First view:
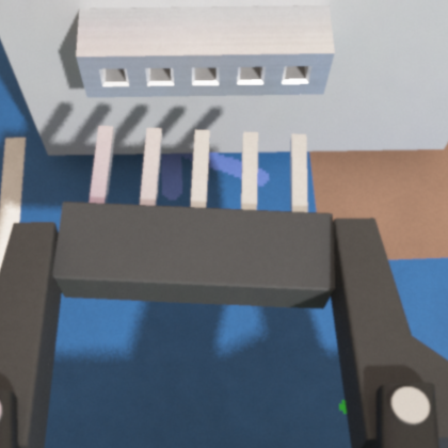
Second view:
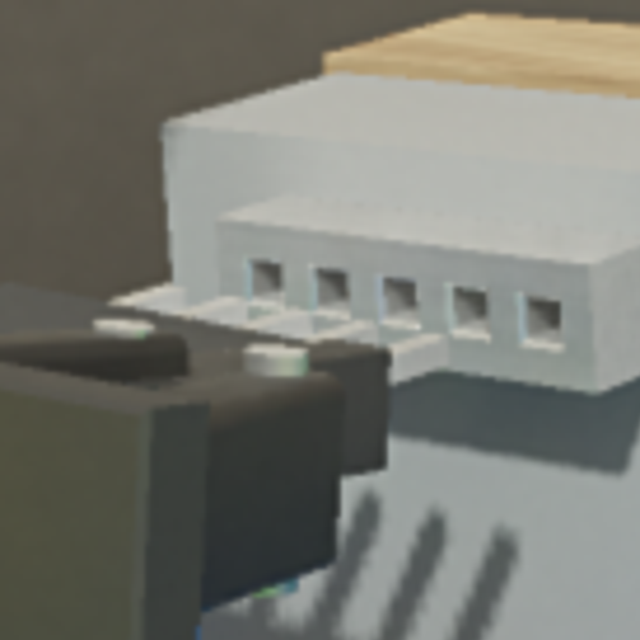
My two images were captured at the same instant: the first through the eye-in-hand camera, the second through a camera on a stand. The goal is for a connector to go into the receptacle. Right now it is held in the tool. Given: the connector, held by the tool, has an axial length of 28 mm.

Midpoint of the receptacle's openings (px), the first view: (205, 76)
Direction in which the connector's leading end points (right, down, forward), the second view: [0.74, -0.14, 0.66]

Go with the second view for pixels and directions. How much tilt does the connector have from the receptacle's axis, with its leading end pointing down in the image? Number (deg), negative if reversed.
1

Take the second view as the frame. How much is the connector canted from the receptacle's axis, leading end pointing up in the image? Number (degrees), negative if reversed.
-1

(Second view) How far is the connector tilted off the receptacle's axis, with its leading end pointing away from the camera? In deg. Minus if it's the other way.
-3
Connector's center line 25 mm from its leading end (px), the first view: (194, 273)
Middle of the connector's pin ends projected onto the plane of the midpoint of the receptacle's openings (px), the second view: (390, 291)
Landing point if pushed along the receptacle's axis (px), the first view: (201, 73)
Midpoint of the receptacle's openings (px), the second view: (397, 301)

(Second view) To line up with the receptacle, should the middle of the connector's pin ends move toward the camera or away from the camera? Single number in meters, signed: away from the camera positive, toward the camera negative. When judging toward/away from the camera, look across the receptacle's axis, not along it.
-0.0004
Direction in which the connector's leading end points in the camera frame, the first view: [0.04, -0.92, 0.39]
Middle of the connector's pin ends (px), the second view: (301, 323)
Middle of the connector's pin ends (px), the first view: (202, 134)
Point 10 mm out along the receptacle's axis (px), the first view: (206, 124)
